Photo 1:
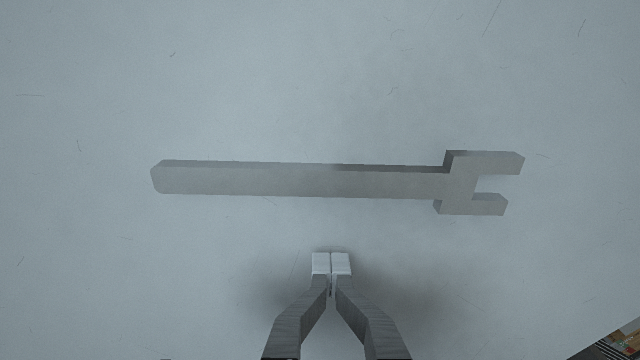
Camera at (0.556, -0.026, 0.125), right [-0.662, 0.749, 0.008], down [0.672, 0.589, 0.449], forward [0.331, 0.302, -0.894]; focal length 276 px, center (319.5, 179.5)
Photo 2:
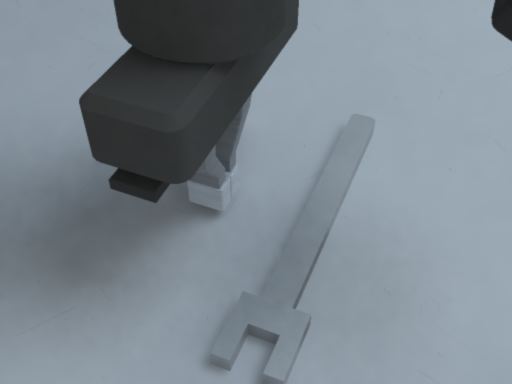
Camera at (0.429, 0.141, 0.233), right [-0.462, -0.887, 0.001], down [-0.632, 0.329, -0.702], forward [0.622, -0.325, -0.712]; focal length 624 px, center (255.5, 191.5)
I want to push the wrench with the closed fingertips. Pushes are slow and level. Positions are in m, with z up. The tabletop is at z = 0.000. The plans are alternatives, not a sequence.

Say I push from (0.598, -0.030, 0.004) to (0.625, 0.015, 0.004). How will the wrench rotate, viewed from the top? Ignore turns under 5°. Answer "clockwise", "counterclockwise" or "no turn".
counterclockwise

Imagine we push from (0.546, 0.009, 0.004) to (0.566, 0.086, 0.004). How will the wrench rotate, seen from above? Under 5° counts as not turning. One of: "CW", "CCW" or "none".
CW

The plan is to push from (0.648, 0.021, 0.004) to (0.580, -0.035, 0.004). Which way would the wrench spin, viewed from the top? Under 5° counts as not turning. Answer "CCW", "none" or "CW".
CW

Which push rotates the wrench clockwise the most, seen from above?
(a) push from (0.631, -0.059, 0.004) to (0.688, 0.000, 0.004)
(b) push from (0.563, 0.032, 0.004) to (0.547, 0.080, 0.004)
(b)

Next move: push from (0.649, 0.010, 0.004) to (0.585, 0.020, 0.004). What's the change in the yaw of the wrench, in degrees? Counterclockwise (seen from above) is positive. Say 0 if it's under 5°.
-14

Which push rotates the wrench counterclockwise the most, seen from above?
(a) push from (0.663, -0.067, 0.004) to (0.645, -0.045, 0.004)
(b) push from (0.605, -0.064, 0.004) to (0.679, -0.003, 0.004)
(b)
